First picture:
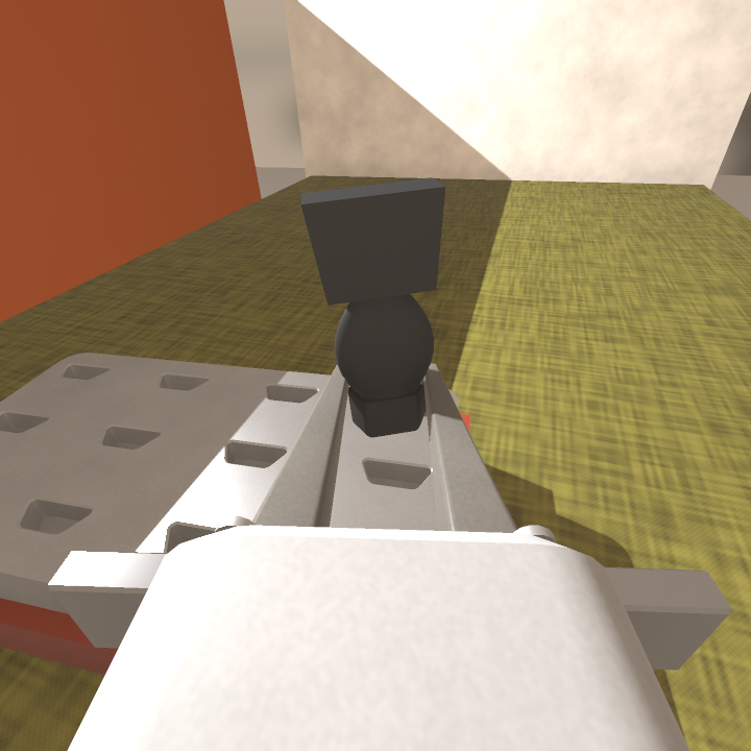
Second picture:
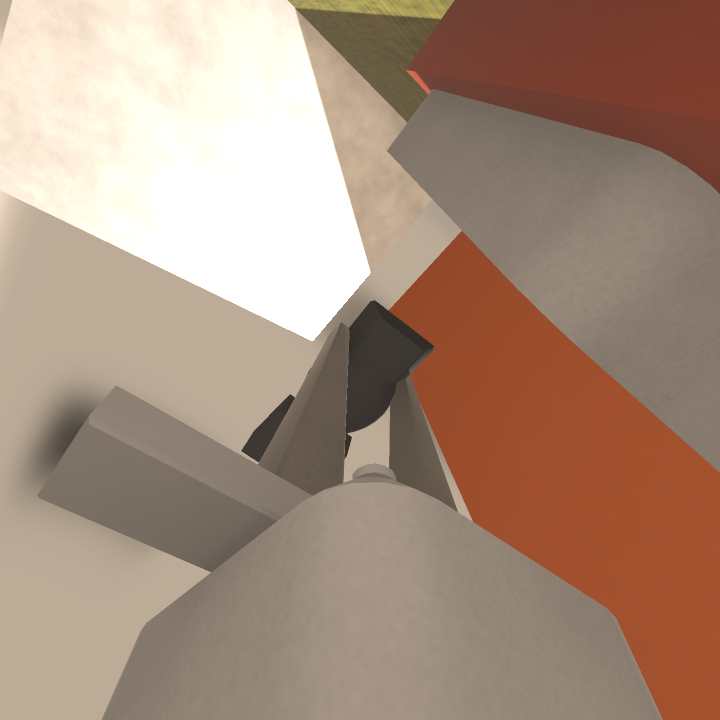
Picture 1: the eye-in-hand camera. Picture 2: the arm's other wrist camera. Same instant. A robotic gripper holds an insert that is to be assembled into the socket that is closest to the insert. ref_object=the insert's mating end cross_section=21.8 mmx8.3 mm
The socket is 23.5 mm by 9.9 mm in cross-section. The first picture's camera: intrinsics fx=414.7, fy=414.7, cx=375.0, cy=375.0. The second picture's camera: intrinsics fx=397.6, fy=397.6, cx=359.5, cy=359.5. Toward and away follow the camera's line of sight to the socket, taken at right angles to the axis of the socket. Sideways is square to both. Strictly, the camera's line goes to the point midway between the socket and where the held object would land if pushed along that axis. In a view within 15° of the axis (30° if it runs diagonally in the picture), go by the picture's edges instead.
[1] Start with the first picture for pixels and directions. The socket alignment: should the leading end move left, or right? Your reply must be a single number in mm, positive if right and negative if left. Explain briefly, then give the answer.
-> Leading end at [391, 425], socket at [395, 473]
Gap along the axis ≈ 27.6 mm
Pushed straight in, it lands at [393, 487]
Its miss has a component of 2.7 px left
Scale that way ≈ 3.02 px/mm
Offset = 2.7 / 3.02 = 0.9 mm
Final answer: +0.9
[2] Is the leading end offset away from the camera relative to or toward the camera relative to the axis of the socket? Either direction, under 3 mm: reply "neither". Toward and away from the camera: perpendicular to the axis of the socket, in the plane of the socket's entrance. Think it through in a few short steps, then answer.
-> The first picture: leading end at [391, 425], socket at [395, 473]
The second picture: leading end at [403, 328], socket at [475, 237]
Let g be the gap along the axis, d the offset away from the first picture's camera, and s the offset to the right in the first picture
s ≈ -0.9 mm
In the first picture it looks 13.6 mm out along the axis: 0.65 g + 0.76 d = 13.6
In the second picture it looks 27.7 mm out along the axis: 1.0 g - 0.02 d + 0.01 s = 27.7
Solving: g = 27.6 mm, d = -5.7 mm
Final answer: toward
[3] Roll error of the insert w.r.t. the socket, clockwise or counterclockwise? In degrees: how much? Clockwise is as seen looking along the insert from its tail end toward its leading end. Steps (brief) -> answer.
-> Across its leading end, its midline runs from [356, 430] to [426, 419]
Matched to the socket, that would run from [357, 422] to [427, 427]
So it's rolled about 20° counterclockwise
Final answer: counterclockwise, 20°
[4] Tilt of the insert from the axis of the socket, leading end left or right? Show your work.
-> Leading end at [391, 425]
50 mm back along its center line: [376, 252]
If it were straight, that would be at [387, 253]
The difference has a component of 11.6 px left
At about 4.61 px/mm, that's 11.6 / 4.61 = 2.5 mm
Its tail end leans asin(2.5 / 50) = 3° that way, so its leading end points right
Final answer: right
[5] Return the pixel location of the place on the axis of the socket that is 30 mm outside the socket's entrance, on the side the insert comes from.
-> [394, 405]
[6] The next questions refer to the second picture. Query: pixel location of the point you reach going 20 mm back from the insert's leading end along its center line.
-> [358, 378]
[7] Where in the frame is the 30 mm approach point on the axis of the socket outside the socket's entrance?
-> [393, 323]
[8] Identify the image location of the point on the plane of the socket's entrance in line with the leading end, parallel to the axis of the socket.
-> [483, 245]
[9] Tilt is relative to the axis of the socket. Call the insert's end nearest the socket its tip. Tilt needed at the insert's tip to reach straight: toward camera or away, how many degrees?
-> Away, 2°
